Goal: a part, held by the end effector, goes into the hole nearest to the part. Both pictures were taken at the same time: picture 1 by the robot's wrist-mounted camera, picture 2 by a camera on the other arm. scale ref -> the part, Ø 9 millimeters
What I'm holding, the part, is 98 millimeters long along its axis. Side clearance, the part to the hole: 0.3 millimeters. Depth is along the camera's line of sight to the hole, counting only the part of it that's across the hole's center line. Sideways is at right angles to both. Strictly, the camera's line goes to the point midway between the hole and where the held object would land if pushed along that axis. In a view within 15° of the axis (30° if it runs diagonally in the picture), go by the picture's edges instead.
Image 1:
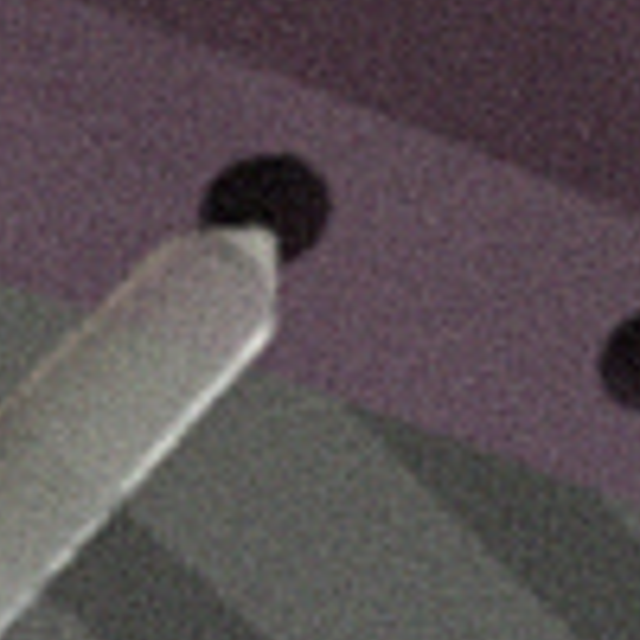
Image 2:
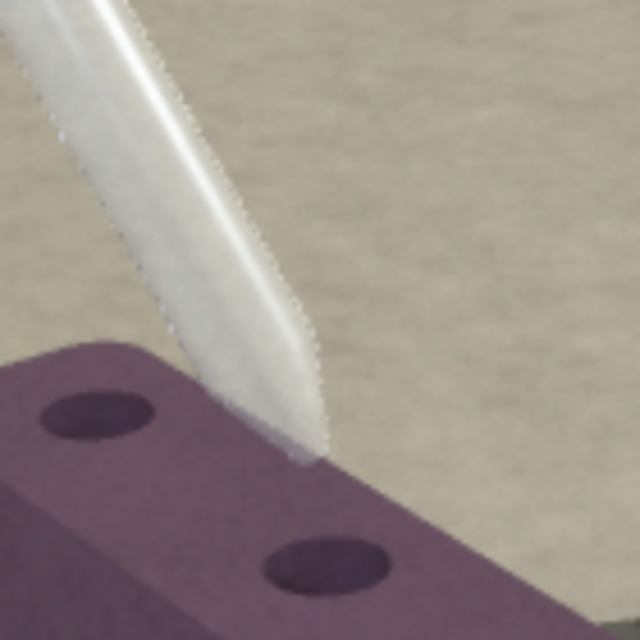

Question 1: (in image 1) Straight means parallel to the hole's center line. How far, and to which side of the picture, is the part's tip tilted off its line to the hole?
31° to the right
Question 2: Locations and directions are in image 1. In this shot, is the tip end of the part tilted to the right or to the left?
It's tilted to the right.
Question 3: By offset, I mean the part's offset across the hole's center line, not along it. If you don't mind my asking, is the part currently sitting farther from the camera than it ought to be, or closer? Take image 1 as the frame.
closer
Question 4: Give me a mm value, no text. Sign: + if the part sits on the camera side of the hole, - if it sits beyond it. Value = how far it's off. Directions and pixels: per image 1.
2.6
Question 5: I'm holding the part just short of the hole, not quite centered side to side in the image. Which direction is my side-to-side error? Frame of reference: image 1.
Leftward.
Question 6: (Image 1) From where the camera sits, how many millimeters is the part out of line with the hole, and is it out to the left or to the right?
1.0 mm, to the left
